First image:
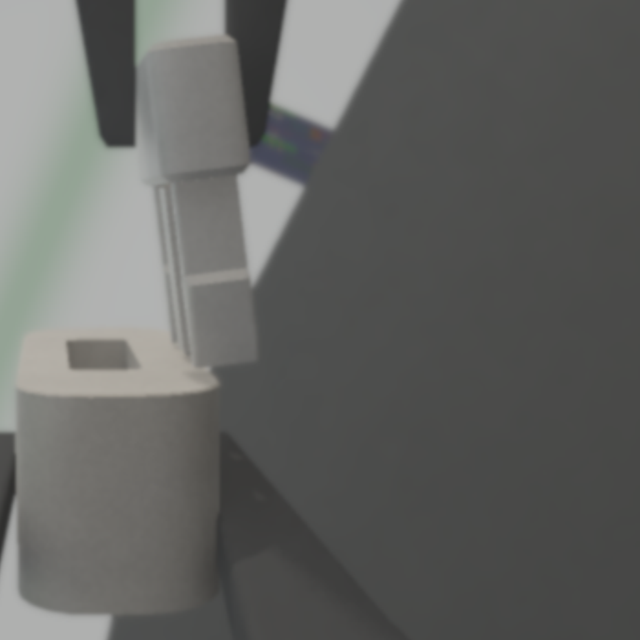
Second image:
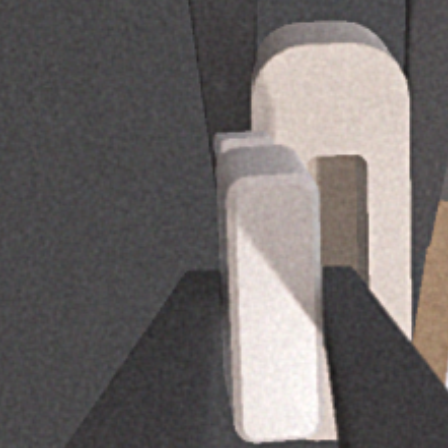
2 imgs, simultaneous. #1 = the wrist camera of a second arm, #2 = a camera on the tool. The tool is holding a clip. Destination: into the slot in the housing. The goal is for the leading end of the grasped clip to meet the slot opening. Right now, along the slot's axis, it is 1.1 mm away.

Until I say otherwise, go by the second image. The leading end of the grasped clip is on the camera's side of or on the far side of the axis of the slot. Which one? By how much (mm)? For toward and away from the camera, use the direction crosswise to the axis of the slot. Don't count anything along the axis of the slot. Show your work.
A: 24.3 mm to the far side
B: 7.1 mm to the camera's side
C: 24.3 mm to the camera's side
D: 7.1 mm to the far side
The second image: leading end at (242, 217), slot at (338, 252)
The first image: leading end at (211, 349), slot at (100, 353)
Let g be the gap along the axis, d the offset away from the second image's camera, and s the offset to the right in the second image
s ≈ -13.7 mm
In the second image it looks -7.8 mm out along the axis: 0.33 g + 0.94 d + 0.11 s = -7.8
In the first image it looks 0.3 mm out along the axis: 0.99 g + 0.14 d - 0.02 s = 0.3
Solving: g = 1.0 mm, d = -7.1 mm
=> B
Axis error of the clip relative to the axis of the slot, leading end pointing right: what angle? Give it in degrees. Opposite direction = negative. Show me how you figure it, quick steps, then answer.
Leading end at (242, 217)
30 mm back along its center line: (268, 288)
If it were straight, that would be at (240, 289)
The difference has a component of 28.2 px right
At about 8.13 px/mm, that's 28.2 / 8.13 = 3.5 mm
Its tail end leans asin(3.5 / 30) = 7° that way, so its leading end points left
=> -7
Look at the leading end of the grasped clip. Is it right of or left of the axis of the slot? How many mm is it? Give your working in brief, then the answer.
Leading end at (242, 217), slot at (338, 252)
Gap along the axis ≈ 1.1 mm
Pushed straight in, it lands at (243, 214)
Its miss has a component of 92.1 px left
Scale that way ≈ 6.7 px/mm
Offset = 92.1 / 6.7 = 13.7 mm
=> left, 13.7 mm
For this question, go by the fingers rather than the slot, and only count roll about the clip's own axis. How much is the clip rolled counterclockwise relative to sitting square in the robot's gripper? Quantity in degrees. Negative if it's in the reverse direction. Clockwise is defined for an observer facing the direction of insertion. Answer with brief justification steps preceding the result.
Across its leading end, its midline runs from (216, 218) to (269, 215)
Square in the fingers, that would run from (216, 218) to (269, 215)
So it's rolled about 0°
=> 0
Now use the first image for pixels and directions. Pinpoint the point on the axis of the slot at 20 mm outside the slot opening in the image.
(99, 205)
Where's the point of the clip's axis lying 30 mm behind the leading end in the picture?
(183, 120)
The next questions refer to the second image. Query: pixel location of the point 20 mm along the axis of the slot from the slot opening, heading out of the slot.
(349, 301)
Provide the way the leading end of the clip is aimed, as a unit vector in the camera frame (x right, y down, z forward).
[-0.12, -0.15, 0.98]
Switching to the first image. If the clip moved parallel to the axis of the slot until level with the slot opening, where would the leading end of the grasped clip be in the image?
(211, 358)
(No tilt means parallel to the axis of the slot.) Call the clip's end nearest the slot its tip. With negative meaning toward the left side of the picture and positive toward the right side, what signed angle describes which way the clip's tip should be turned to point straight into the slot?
-7°
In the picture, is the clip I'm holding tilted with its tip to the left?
No
